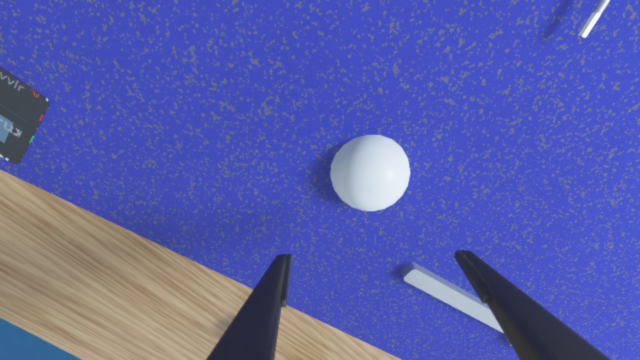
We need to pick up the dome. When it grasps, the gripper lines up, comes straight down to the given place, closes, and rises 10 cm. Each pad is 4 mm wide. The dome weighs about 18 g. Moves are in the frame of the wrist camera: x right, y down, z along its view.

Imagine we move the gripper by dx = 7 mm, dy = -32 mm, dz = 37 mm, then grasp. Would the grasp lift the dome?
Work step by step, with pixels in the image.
Open fingertips: [310, 184] and [435, 181]
Their height above the table: 15 mm
Way in: clear.
The fingers overlap it by 9 mm from their tips.
They meet a corner or a slope.
That's too steep for friction to hold.
Answer: No

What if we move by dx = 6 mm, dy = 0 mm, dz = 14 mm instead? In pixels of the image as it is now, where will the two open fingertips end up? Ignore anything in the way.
[307, 248] and [453, 245]

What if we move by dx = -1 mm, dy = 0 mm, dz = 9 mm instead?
[290, 251] and [442, 248]

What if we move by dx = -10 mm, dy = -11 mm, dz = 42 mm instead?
[283, 218] and [404, 215]

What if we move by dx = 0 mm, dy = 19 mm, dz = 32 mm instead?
[297, 274] and [426, 272]
